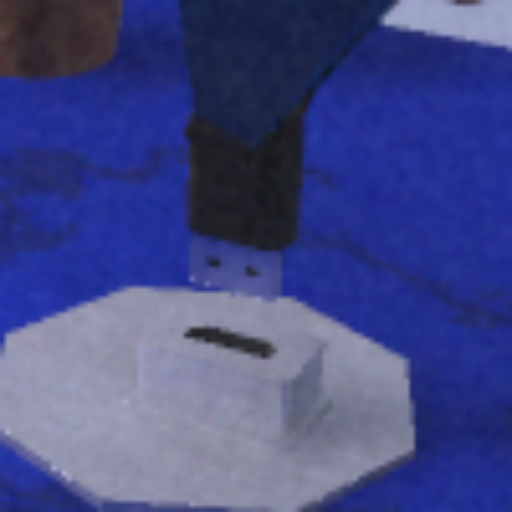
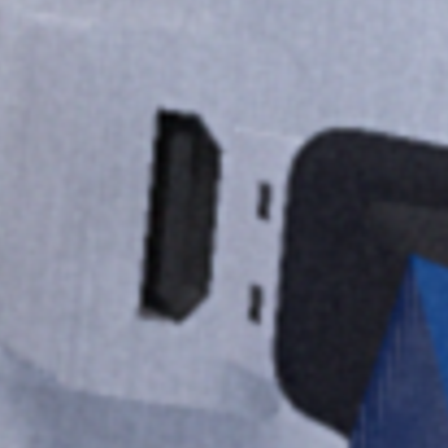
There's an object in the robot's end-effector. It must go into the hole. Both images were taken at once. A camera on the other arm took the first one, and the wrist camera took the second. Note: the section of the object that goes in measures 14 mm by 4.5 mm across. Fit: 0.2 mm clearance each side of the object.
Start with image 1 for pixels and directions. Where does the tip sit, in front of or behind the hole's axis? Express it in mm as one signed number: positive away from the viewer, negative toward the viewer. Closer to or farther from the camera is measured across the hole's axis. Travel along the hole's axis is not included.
0

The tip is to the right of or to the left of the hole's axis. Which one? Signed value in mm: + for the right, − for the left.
0
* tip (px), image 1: (236,286)
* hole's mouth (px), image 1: (232,340)
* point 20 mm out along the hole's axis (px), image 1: (241,223)
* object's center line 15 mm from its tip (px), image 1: (243,196)
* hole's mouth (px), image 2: (181,217)
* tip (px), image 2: (258,244)
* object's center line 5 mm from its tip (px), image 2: (304,260)
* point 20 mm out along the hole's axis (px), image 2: (360,279)
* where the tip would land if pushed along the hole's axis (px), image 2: (181,217)
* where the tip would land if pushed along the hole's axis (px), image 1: (232,340)

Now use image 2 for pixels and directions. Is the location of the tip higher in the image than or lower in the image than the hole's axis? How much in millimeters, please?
0 mm
